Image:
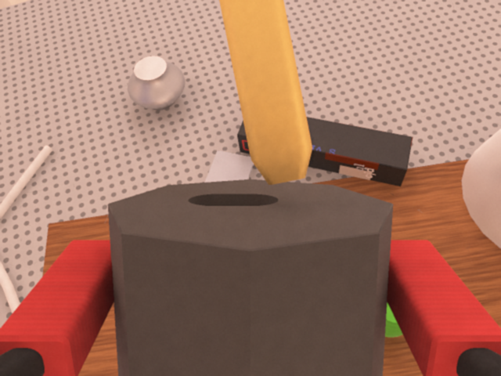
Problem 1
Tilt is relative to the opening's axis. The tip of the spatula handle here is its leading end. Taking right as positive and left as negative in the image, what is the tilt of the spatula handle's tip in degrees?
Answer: 12°
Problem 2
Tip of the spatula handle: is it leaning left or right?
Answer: Right.
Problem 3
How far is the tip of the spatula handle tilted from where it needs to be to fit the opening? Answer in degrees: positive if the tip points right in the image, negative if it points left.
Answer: +12°
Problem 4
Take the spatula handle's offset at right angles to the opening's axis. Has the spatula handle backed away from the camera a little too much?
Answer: No
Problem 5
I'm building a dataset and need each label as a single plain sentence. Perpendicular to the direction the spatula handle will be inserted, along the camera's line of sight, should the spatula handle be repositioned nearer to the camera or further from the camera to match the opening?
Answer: It should be repositioned further from the camera.
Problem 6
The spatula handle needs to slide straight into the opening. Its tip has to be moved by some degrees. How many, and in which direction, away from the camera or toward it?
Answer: 8 degrees, away from the camera.
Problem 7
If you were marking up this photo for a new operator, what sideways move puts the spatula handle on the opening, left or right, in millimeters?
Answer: Left, 8.0 mm
